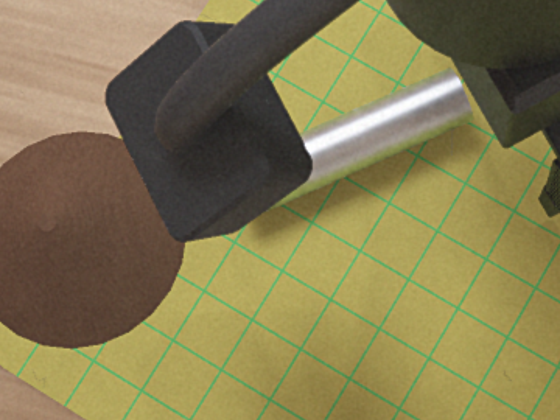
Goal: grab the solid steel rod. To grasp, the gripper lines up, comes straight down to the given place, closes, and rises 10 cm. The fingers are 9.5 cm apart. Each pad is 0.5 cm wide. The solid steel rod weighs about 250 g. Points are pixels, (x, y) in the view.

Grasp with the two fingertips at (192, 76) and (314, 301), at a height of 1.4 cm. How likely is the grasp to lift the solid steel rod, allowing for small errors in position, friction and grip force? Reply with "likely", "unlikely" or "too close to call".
too close to call
